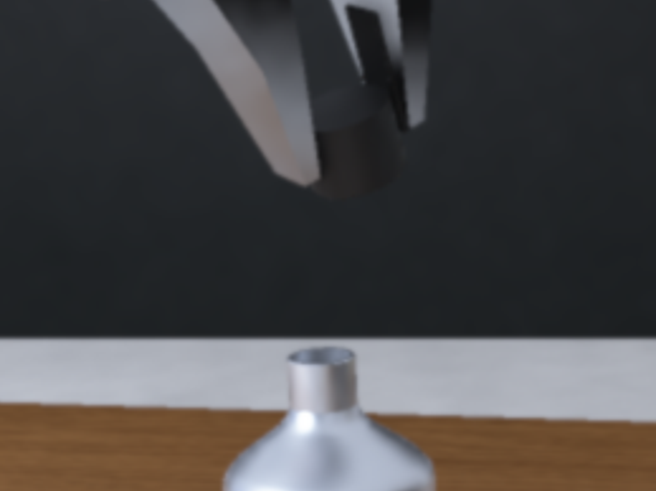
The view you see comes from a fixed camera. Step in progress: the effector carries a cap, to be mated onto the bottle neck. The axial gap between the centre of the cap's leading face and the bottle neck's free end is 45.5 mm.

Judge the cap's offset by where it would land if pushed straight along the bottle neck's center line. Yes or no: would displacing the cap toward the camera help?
No

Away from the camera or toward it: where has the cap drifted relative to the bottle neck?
Toward it

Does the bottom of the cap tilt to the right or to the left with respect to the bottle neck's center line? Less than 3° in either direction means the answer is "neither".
Right

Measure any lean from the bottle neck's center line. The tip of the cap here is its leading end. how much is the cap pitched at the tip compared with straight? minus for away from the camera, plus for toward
-16°

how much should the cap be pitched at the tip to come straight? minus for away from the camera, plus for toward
+16°

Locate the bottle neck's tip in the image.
[320, 355]

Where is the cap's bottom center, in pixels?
[359, 174]

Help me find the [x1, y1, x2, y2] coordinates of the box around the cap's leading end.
[313, 150, 406, 199]

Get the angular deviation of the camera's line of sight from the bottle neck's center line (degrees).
75°

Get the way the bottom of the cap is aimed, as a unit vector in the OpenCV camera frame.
[0.33, 0.79, 0.52]

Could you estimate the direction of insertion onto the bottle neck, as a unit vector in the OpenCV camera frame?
[0.10, 0.94, 0.32]

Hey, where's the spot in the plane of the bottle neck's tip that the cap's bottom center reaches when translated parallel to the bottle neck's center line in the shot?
[369, 361]
